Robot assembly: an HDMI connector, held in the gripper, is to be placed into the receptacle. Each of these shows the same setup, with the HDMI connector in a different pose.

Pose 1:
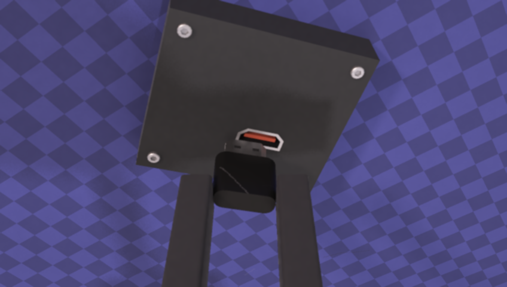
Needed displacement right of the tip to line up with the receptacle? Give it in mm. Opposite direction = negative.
5.2

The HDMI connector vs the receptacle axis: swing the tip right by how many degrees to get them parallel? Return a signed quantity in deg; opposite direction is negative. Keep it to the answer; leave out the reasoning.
-4

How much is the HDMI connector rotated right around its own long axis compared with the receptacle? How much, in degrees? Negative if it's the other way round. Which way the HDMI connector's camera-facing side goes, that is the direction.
-6
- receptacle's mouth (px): x=260, y=139
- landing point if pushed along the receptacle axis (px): x=245, y=140
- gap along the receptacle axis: 2.8 mm

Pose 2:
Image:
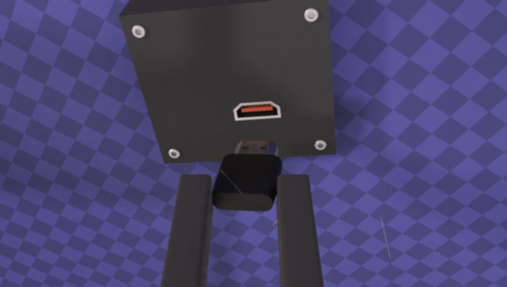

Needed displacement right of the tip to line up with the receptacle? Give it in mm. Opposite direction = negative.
-1.7

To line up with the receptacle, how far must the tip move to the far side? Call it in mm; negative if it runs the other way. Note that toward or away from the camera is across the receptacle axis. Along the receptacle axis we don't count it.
-5.8

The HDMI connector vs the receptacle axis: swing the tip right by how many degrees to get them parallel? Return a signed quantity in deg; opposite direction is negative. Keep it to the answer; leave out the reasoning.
-5

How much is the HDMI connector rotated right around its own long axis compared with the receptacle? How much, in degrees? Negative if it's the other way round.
1
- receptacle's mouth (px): x=256, y=110
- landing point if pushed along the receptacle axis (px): x=259, y=124
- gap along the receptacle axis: 12.4 mm

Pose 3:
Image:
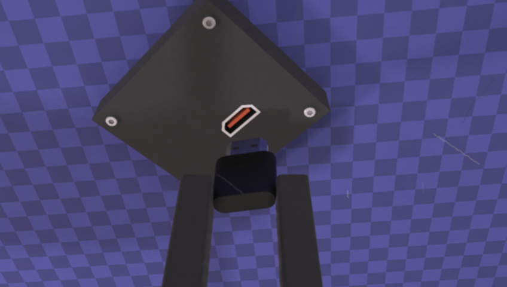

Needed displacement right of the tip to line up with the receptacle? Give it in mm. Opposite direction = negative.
-3.2

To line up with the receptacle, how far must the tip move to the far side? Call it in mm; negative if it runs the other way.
4.0

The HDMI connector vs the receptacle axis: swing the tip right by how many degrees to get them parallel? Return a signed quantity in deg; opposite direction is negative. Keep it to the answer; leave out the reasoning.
-1

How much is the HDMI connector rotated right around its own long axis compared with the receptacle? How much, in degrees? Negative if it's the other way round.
34
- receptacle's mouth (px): x=238, y=119
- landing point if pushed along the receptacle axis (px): x=247, y=110
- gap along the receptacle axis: 20.8 mm

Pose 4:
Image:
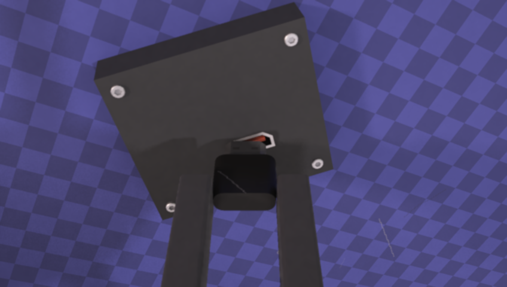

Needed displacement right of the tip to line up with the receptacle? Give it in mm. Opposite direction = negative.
1.6

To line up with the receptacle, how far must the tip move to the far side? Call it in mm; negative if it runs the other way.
1.2

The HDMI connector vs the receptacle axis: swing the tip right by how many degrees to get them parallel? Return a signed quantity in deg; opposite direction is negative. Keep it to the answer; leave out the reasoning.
-10

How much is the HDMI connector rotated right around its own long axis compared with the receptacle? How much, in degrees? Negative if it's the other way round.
14
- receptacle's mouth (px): x=250, y=144
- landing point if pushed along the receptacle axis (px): x=244, y=143
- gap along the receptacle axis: 1.7 mm

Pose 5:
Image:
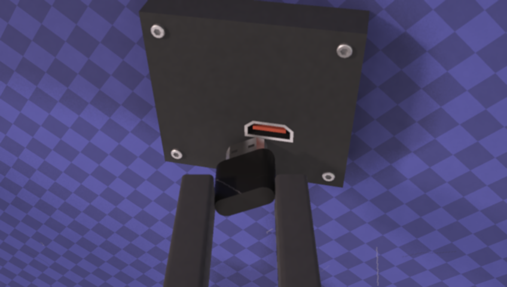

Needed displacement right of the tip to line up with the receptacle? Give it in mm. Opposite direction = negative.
5.9

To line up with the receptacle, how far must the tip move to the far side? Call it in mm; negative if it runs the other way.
-8.2

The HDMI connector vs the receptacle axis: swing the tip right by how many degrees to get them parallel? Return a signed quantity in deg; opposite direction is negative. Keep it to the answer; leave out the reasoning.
11

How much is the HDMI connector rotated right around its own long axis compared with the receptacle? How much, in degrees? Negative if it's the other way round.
-23
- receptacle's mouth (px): x=268, y=131
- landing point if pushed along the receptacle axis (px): x=246, y=142
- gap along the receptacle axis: 1.7 mm

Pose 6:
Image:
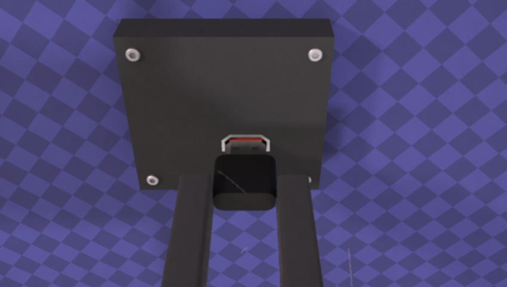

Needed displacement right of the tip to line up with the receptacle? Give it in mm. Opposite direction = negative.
0.0

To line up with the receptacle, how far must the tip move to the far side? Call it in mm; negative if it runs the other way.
0.0

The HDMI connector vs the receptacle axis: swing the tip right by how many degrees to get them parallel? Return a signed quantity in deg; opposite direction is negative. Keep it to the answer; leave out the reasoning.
0

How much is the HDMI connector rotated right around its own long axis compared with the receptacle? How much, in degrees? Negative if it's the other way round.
0
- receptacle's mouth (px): x=245, y=143
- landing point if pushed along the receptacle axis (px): x=245, y=143
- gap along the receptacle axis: 1.7 mm

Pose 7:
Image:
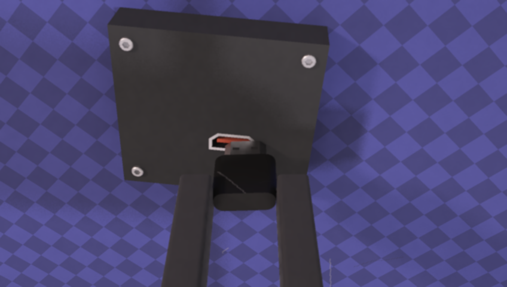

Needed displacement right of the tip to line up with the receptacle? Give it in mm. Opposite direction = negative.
-4.4

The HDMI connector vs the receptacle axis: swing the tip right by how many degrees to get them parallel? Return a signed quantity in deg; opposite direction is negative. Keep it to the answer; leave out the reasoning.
4

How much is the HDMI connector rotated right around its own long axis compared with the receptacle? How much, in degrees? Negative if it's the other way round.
-6
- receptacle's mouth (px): x=233, y=143
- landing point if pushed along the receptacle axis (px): x=245, y=144
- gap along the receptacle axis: 0.6 mm

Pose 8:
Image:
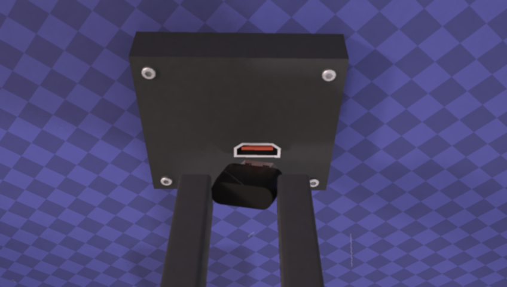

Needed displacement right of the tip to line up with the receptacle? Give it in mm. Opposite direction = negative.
-0.6

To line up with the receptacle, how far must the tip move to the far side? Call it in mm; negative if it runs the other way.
-1.9

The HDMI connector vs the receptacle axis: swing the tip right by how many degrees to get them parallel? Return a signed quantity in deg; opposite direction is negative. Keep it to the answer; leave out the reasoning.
-11

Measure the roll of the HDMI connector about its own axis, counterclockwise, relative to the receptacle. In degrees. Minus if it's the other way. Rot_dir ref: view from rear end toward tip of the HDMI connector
1
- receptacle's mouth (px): x=257, y=150
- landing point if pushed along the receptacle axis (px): x=259, y=154
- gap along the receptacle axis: 6.6 mm
